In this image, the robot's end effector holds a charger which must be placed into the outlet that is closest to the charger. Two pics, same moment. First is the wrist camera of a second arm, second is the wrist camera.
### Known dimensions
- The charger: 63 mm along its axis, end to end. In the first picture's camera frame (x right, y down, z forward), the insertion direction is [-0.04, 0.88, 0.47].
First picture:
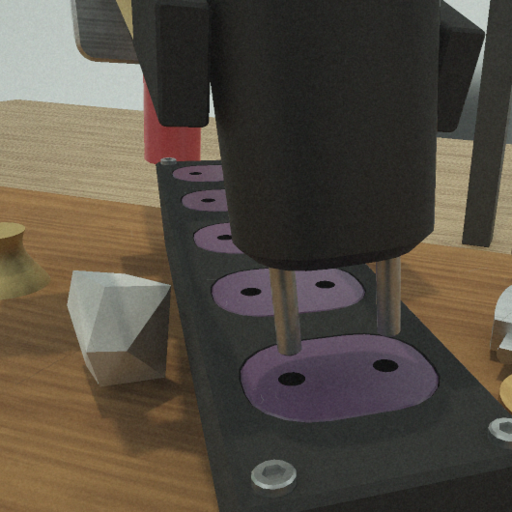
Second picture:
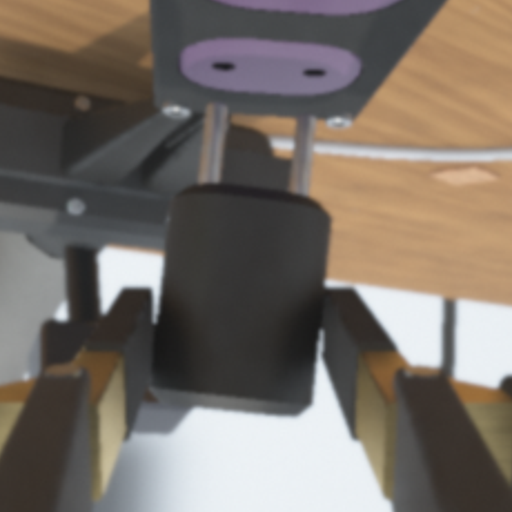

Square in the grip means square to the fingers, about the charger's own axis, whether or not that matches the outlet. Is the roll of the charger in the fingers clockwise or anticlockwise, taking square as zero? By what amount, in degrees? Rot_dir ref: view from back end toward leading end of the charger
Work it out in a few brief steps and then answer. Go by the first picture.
Across its leading end, its midline runs from (278, 353) to (399, 331)
Square in the fingers, that would run from (280, 355) to (397, 328)
So it's rolled about 5° clockwise
Final answer: Clockwise, 5°

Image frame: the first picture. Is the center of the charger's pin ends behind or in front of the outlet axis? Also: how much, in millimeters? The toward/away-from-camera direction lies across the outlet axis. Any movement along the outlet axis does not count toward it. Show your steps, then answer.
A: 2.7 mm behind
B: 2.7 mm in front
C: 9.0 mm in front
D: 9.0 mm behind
The first picture: leading end at (340, 342), outlet at (339, 372)
The second picture: leading end at (262, 111), outlet at (269, 69)
Let g be the gap along the axis, d the offset away from the first picture's camera, and s the offset to the right in the first picture
s ≈ 0.0 mm
In the first picture it looks 5.5 mm out along the axis: 0.86 g + 0.51 d = 5.5
In the second picture it looks 8.4 mm out along the axis: 0.94 g - 0.32 d + 0.14 s = 8.4
Solving: g = 8.0 mm, d = -2.7 mm
Final answer: B

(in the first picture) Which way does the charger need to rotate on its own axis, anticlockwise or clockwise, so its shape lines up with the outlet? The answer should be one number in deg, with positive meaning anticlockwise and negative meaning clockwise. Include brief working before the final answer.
Across its leading end, its midline runs from (278, 353) to (399, 331)
Matched to the outlet, that would run from (278, 353) to (398, 330)
So it's rolled about 0°
Final answer: 0

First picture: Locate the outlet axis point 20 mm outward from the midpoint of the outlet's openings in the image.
(342, 275)

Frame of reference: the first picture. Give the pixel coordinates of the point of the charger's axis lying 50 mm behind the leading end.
(324, 38)

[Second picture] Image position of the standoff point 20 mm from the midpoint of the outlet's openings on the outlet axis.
(265, 164)

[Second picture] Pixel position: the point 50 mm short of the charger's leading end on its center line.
(236, 347)

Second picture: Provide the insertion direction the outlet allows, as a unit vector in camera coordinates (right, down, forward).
[0.04, -1.00, 0.06]

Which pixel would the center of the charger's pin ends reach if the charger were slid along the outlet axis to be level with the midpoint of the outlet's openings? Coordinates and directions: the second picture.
(264, 73)

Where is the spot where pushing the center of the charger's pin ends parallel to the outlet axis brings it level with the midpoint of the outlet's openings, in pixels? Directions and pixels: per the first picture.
(339, 379)

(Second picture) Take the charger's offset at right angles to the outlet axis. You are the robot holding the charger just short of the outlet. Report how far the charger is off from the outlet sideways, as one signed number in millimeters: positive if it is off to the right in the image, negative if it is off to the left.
-1.1 mm

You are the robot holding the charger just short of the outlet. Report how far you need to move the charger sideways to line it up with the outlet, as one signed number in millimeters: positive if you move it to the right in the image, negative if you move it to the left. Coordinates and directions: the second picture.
+1.1 mm
